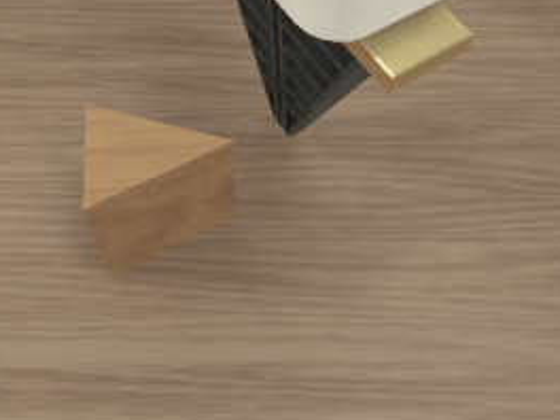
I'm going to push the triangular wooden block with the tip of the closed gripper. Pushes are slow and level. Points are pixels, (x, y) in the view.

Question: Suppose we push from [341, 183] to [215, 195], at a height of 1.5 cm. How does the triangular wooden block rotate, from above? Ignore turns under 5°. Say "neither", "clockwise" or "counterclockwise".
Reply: neither

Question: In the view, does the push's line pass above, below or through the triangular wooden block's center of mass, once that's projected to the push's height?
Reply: Through it

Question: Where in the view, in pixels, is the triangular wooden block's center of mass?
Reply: [143, 189]

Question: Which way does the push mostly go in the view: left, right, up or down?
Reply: left
